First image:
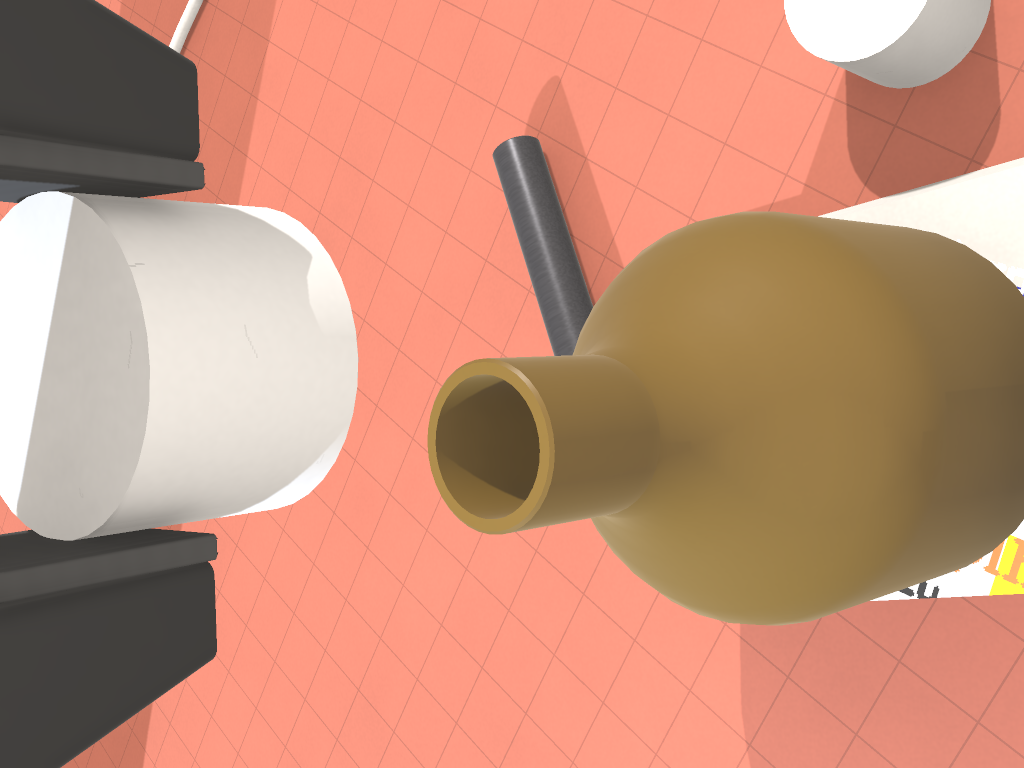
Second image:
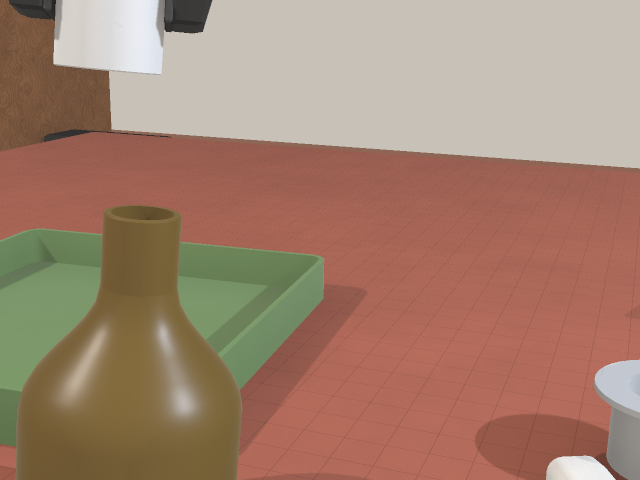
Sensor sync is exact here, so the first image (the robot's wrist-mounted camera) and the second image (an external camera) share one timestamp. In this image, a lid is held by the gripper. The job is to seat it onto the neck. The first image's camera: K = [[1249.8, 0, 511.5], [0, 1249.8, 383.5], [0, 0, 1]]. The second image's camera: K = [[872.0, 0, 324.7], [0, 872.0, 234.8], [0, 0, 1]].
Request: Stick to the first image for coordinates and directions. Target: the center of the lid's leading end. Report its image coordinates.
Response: [257, 358]
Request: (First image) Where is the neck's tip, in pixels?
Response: [485, 446]
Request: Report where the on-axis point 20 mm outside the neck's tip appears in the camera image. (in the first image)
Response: [342, 462]
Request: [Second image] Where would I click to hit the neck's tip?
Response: [142, 212]
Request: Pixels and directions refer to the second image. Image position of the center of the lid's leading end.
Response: [108, 69]
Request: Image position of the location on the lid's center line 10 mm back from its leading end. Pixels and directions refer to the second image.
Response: [110, 28]
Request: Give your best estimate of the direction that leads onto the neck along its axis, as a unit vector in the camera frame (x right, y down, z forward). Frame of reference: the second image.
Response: [-0.10, 0.97, 0.23]
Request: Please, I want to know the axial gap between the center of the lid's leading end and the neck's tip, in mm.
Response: 34
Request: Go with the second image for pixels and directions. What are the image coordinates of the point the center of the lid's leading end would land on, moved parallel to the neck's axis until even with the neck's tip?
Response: [102, 205]
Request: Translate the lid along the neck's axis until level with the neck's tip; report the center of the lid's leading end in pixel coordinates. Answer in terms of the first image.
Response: [525, 351]
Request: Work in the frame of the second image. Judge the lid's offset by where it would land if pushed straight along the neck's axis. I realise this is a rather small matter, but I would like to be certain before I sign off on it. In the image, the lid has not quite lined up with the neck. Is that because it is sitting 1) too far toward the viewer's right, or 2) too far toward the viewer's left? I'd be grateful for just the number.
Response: 2
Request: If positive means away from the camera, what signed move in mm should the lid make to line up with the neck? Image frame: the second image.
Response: -7 mm
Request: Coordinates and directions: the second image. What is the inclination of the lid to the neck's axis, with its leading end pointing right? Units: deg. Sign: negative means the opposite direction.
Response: -0.6
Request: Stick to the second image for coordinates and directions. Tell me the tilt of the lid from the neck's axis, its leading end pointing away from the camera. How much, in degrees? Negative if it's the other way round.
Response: -2.7
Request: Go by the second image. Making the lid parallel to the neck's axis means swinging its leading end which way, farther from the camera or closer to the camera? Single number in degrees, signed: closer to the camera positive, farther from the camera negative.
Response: -2.7
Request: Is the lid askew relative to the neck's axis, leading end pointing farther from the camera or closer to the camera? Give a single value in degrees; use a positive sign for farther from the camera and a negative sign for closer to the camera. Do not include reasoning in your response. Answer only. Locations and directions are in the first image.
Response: +2.7
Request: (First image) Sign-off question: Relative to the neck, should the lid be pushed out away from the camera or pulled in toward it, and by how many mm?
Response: Out away from the camera, 7 mm
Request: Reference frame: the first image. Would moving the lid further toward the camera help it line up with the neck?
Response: No
